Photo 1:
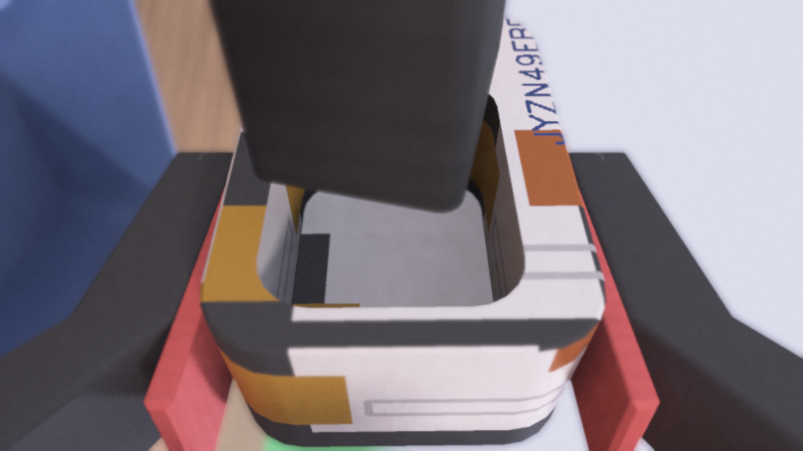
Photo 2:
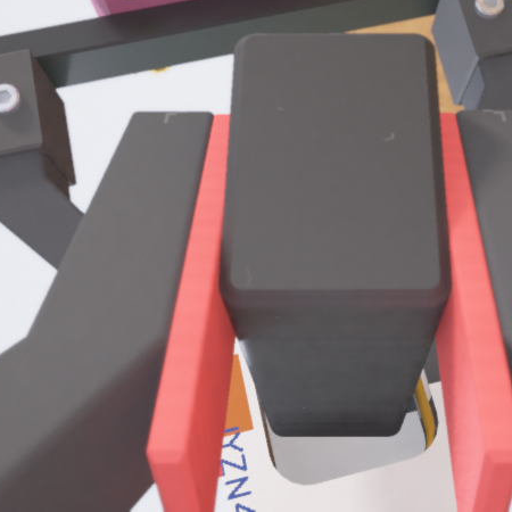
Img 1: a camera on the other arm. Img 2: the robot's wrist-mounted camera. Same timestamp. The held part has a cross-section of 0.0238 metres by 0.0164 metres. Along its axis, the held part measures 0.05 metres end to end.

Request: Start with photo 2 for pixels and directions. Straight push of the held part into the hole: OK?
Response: No. Twist the held part 14° counterclockwise, as seen from its tail end. Then slide it straight in.
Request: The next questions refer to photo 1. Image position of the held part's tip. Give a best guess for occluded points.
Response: [389, 107]
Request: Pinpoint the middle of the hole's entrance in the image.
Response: [391, 174]
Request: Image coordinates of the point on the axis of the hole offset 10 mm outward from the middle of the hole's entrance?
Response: [390, 90]
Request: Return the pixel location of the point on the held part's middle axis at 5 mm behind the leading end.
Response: [389, 59]
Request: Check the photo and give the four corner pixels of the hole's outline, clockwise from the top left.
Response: [289, 80], [492, 79], [534, 306], [247, 308]
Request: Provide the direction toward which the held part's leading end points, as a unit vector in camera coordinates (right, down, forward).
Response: [0.00, 0.64, 0.77]
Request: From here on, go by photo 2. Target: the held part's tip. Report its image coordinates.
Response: [335, 345]
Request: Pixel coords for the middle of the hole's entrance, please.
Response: [335, 360]
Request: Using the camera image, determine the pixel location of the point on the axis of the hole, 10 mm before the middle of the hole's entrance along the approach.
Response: [335, 339]
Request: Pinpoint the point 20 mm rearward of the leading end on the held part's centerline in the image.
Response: [335, 291]
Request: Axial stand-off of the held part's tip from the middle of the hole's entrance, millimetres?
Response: 8 mm
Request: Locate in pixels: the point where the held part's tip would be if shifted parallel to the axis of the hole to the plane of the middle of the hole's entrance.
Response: [335, 361]
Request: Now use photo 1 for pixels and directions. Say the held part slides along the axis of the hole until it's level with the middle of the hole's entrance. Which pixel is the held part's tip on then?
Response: [390, 172]
